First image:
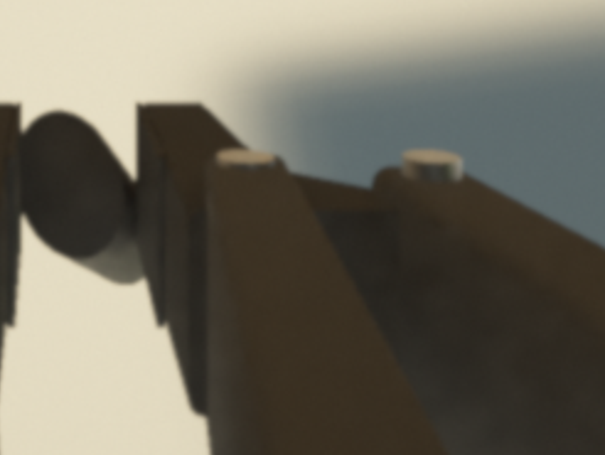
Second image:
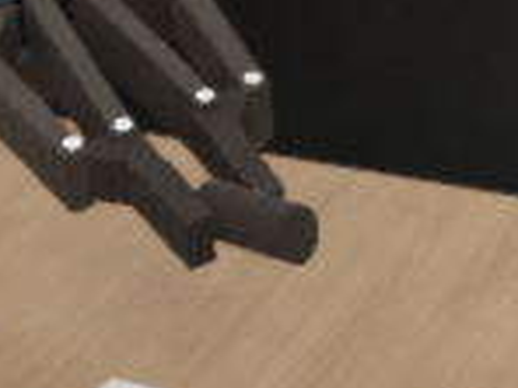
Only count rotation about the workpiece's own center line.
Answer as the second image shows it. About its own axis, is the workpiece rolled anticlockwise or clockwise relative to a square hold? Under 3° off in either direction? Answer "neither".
Clockwise

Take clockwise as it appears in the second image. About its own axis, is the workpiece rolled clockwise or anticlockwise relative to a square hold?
Clockwise

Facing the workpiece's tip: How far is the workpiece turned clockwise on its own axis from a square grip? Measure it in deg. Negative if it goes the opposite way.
18
